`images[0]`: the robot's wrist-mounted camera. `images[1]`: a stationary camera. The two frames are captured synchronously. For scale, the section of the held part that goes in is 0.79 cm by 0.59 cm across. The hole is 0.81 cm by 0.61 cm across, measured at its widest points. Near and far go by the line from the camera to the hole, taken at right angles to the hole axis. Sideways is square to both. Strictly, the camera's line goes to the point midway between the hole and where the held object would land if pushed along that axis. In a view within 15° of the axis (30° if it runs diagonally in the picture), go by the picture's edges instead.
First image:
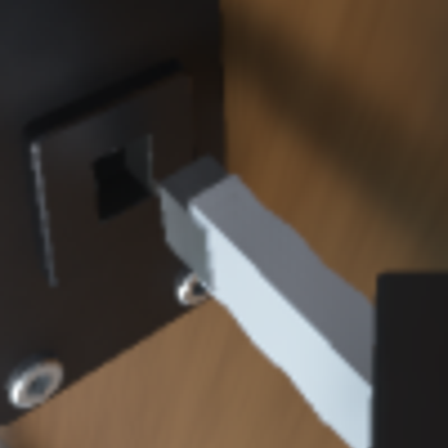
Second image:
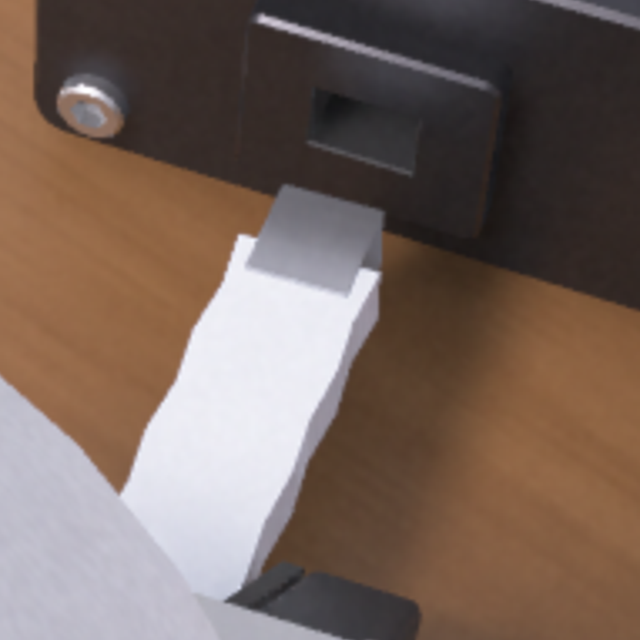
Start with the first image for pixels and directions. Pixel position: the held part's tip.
(186, 196)

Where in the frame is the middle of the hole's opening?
(124, 179)

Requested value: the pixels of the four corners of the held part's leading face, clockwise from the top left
(156, 182), (207, 152), (214, 210), (165, 240)

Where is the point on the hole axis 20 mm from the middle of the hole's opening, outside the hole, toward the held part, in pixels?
(233, 299)

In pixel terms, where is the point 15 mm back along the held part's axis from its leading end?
(273, 286)

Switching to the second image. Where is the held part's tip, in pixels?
(333, 222)

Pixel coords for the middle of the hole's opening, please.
(362, 131)

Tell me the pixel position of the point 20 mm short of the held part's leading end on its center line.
(242, 421)

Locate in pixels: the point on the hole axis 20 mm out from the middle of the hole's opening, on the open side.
(273, 325)

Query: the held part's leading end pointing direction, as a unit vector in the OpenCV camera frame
[0.41, -0.68, 0.61]

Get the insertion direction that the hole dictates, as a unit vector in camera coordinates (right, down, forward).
[0.41, -0.68, 0.61]

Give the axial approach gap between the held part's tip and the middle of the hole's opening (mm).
6.4

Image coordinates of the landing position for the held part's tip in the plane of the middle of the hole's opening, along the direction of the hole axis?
(360, 162)

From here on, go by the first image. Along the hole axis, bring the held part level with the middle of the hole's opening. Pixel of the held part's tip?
(154, 163)

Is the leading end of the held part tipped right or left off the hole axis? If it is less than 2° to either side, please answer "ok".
ok

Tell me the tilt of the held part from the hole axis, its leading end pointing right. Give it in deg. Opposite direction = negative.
0

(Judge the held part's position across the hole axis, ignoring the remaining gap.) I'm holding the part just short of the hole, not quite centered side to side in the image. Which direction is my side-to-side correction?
Leftward.

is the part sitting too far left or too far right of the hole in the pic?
too far right

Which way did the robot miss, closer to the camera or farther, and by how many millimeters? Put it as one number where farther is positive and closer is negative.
+1.5 mm

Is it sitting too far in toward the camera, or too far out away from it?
Too far out away from it

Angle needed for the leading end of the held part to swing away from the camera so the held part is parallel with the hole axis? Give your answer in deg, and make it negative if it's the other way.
0

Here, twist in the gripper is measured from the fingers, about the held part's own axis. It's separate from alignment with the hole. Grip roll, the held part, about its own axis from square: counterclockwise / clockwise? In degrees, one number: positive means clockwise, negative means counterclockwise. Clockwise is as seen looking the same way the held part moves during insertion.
0

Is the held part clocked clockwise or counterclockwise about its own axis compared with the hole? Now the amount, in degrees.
3° counterclockwise
